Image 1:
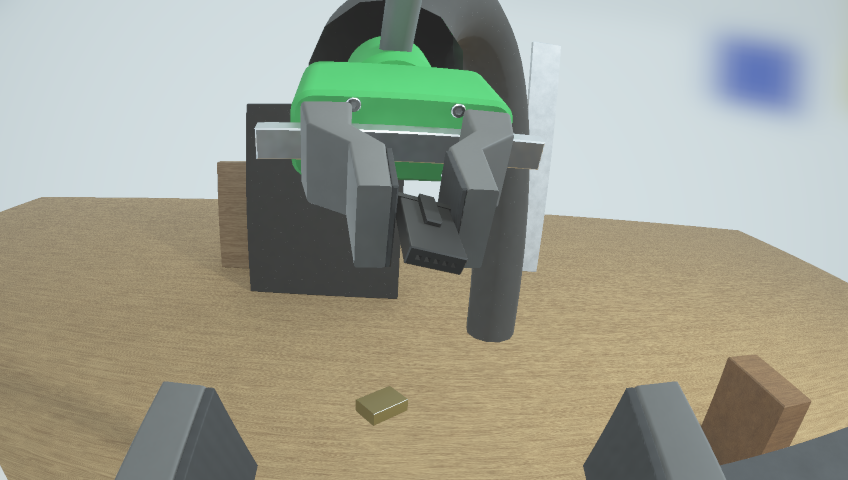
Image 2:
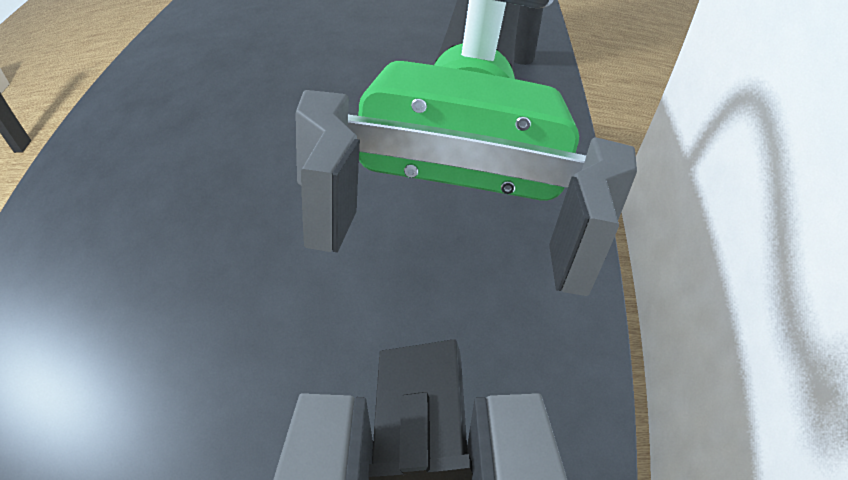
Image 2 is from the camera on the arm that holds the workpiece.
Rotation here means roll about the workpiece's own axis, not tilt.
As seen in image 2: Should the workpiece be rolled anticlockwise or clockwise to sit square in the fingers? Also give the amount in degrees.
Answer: 14° clockwise

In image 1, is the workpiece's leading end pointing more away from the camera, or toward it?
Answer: Toward

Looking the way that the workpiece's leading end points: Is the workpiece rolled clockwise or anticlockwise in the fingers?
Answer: Anticlockwise
